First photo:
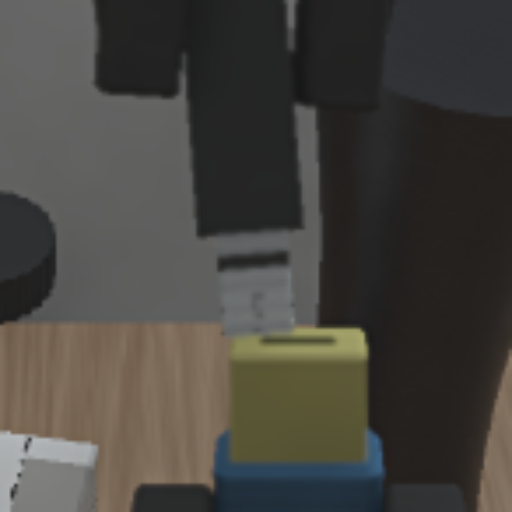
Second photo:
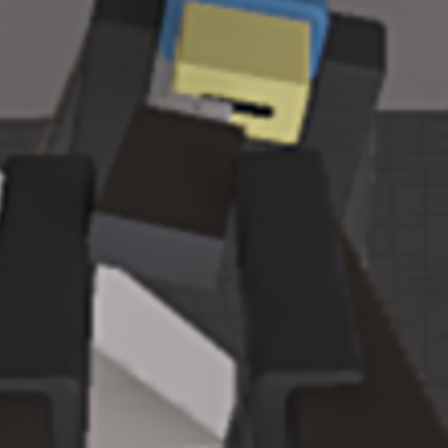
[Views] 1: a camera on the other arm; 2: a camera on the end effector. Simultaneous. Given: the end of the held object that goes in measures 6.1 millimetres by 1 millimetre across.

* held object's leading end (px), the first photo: [259, 335]
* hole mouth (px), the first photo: [298, 340]
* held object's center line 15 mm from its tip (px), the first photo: [245, 160]
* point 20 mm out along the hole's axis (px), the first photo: [298, 111]
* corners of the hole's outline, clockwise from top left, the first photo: [259, 337], [336, 337], [337, 344], [258, 344]
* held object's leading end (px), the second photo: [198, 101]
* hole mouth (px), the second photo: [236, 106]
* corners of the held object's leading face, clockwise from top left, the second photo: [165, 88], [233, 103], [231, 113], [163, 99]
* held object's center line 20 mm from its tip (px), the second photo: [173, 185]
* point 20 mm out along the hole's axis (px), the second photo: [221, 269]
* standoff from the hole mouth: 0.4 mm
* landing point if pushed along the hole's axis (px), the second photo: [198, 98]
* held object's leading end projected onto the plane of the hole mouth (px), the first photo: [259, 340]
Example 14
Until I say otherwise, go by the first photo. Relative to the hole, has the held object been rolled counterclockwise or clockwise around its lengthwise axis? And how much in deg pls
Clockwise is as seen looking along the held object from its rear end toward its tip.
1 deg counterclockwise
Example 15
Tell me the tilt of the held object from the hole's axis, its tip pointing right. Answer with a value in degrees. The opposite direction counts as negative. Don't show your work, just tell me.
+4
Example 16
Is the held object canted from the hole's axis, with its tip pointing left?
no
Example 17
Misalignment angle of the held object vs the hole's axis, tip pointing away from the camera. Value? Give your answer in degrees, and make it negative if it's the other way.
-19
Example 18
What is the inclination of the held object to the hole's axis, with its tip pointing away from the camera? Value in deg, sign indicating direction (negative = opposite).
-19
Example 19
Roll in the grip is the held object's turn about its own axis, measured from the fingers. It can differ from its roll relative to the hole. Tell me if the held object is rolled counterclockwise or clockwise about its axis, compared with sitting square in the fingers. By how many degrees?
11 deg clockwise
